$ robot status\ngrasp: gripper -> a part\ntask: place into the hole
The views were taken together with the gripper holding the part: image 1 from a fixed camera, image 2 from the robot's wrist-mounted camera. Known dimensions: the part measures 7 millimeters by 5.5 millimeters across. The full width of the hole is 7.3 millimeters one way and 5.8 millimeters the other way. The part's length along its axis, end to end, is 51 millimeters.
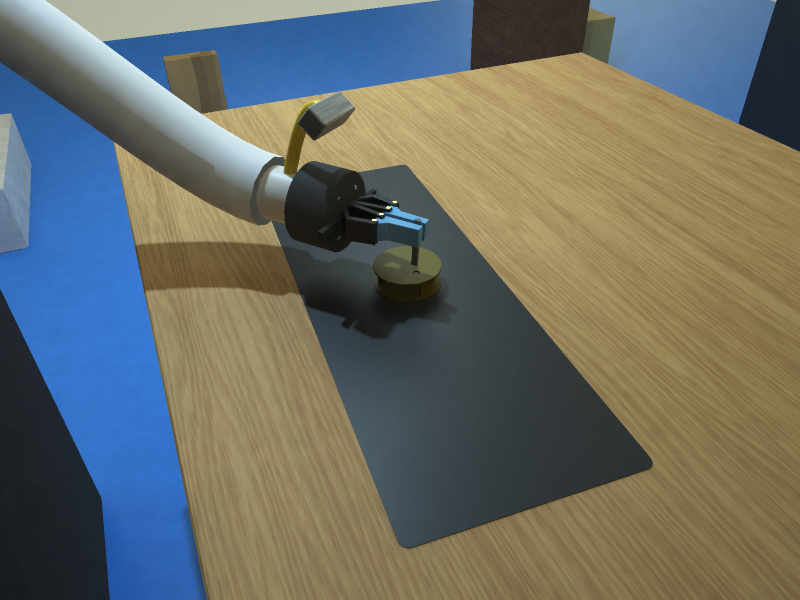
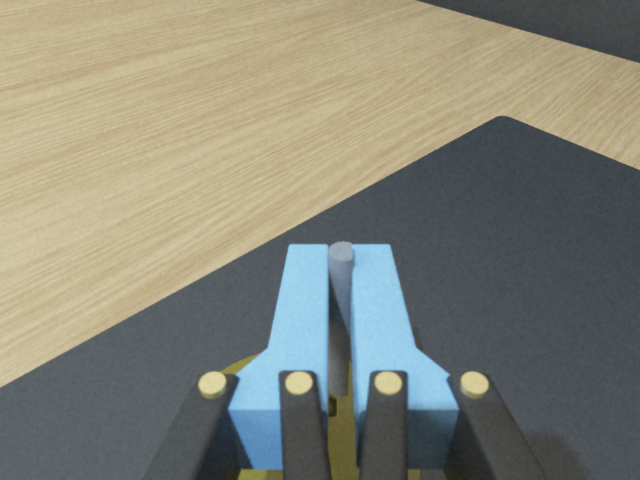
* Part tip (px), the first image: (414, 264)
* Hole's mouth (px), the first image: (416, 272)
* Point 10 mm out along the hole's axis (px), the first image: (416, 264)
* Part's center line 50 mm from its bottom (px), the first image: (417, 220)
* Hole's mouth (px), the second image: (330, 405)
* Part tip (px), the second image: (340, 386)
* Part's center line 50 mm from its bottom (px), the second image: (343, 253)
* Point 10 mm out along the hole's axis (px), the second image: (332, 386)
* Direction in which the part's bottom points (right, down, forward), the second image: [0.00, 0.80, 0.60]
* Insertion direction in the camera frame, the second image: [-0.06, 0.77, 0.63]
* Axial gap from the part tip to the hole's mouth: 11.4 mm
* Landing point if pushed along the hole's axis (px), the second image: (337, 408)
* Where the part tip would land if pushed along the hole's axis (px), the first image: (414, 273)
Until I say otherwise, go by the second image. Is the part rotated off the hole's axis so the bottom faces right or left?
Right
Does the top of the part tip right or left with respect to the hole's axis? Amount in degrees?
Left, 4°
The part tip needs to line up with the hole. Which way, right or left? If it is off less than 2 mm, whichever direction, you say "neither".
Left
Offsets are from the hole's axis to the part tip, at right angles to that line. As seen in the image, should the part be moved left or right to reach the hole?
Left
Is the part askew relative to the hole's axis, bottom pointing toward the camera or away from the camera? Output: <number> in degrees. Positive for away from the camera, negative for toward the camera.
-2
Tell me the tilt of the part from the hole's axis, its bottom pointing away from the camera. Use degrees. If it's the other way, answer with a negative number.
-2
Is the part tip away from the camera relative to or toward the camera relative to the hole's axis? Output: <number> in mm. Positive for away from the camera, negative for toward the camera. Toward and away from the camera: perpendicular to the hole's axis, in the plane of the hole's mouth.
-0.6
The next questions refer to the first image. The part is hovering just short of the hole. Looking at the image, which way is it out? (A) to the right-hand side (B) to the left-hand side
B
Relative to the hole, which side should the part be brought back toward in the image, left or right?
Right
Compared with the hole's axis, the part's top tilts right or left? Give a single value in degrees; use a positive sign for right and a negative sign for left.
4
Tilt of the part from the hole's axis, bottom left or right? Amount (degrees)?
Left, 4°
